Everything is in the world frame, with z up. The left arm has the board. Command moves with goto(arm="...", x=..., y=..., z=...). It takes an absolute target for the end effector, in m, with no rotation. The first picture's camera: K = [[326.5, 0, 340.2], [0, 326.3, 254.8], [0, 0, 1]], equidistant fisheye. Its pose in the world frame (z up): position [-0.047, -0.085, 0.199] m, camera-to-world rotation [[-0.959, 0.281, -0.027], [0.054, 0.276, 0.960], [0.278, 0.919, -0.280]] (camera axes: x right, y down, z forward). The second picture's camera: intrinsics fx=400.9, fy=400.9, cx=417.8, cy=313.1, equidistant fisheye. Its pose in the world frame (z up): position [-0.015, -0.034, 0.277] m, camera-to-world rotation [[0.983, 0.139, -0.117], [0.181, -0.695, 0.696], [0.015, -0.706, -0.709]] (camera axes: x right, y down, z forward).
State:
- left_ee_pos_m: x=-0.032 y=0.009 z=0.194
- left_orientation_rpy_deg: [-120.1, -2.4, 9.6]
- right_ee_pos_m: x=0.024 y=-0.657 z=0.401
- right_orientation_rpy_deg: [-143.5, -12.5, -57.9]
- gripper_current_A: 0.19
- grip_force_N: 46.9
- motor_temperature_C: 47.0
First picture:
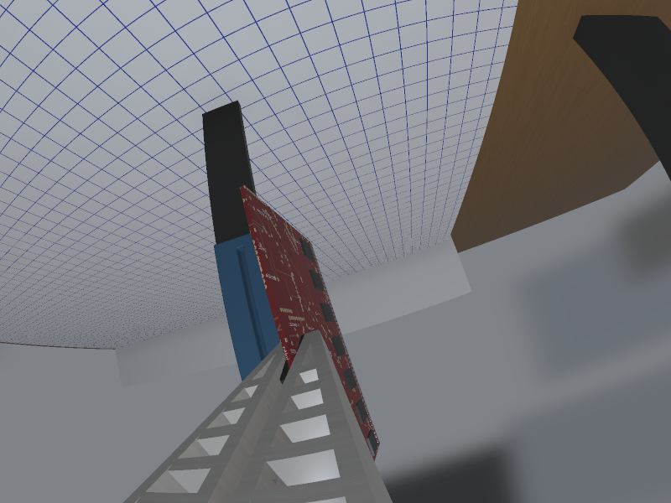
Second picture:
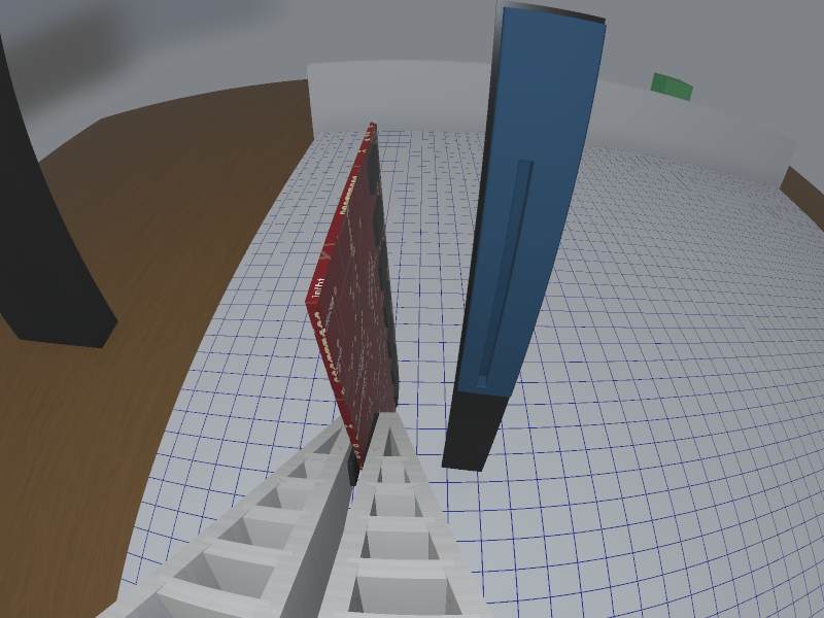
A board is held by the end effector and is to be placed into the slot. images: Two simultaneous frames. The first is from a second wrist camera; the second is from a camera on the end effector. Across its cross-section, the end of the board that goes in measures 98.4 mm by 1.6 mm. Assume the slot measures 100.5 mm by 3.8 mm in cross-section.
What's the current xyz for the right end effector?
x=0.024 y=-0.657 z=0.401
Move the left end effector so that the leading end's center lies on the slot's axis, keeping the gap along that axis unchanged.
goto(arm="left", x=0.006, y=0.010, z=0.185)
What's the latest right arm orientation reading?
[-143.5, -12.5, -57.9]
